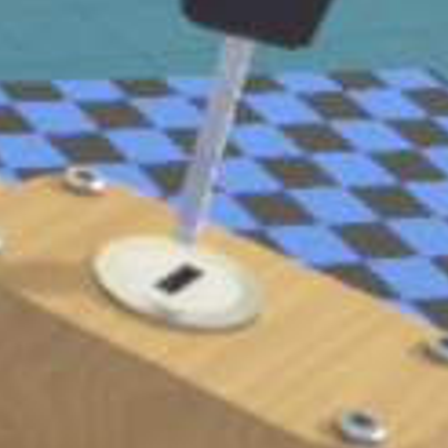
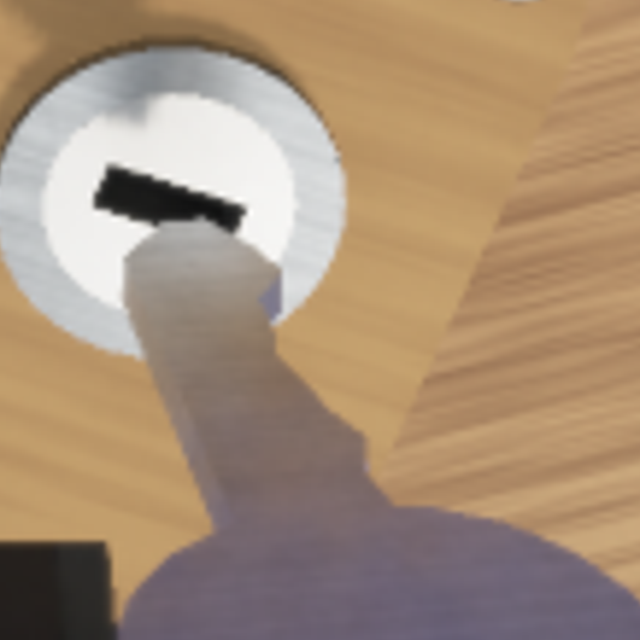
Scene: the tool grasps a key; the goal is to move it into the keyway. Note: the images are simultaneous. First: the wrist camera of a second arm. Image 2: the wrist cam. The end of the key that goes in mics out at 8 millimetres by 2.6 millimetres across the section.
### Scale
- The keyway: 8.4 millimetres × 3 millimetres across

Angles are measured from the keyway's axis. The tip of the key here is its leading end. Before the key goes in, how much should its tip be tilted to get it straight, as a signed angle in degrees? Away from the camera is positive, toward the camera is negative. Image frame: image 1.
+10°
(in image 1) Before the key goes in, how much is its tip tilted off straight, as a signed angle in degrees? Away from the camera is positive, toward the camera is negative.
-10°
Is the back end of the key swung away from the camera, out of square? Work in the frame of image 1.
Yes
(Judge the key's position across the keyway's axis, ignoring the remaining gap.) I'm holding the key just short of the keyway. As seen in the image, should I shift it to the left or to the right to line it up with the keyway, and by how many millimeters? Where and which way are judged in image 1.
To the right, 0.7 mm
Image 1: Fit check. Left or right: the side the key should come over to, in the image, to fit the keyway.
Right
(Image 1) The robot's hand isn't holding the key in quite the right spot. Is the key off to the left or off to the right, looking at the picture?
It's off to the left.
